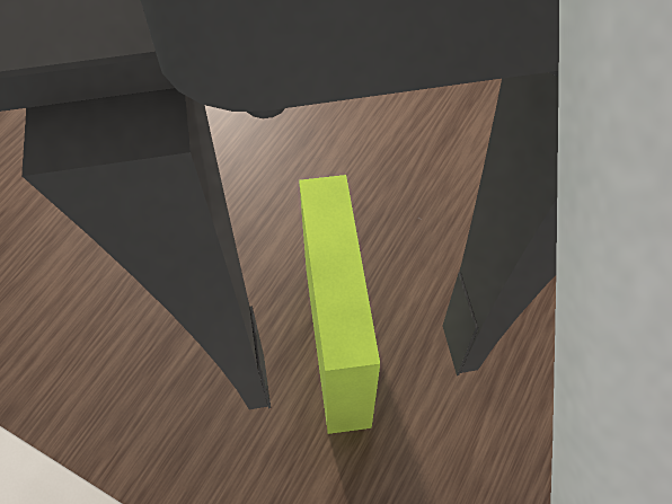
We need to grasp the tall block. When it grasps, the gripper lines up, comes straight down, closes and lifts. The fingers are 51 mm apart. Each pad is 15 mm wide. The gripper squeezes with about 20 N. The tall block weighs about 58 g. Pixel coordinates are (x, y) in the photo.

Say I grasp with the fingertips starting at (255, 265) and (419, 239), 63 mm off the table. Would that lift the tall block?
No
